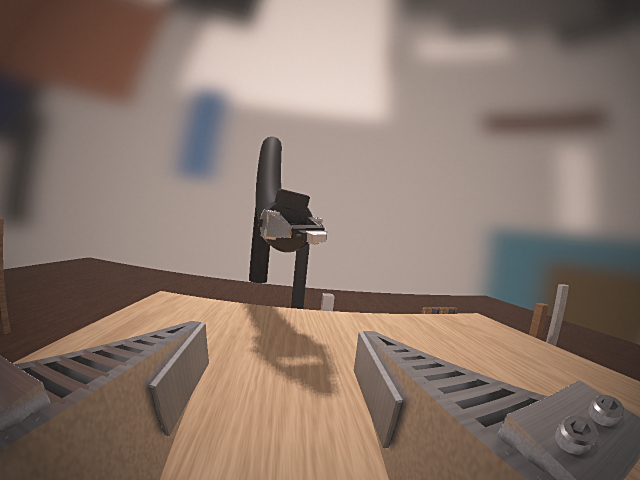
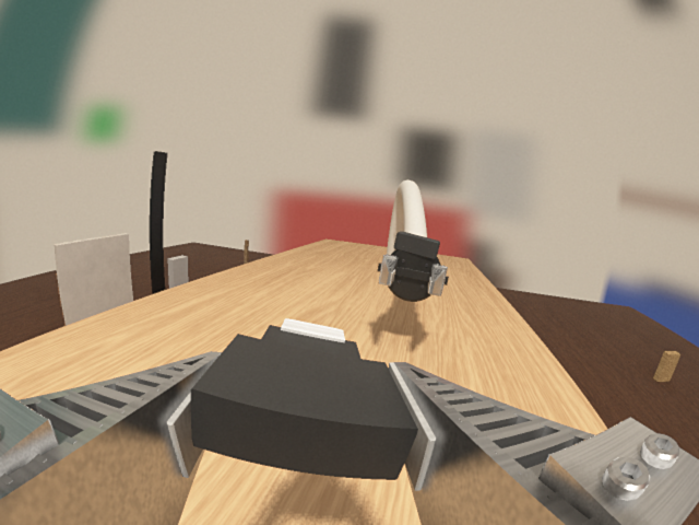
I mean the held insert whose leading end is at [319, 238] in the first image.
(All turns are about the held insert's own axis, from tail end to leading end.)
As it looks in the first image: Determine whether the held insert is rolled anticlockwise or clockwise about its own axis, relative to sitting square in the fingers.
Anticlockwise

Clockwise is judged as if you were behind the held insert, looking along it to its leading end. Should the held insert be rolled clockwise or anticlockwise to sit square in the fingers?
Anticlockwise

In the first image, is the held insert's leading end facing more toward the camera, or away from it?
Toward

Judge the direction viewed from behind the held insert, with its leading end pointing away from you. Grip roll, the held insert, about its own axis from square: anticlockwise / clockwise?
Clockwise

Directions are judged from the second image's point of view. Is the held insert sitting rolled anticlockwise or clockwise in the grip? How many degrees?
9 degrees clockwise
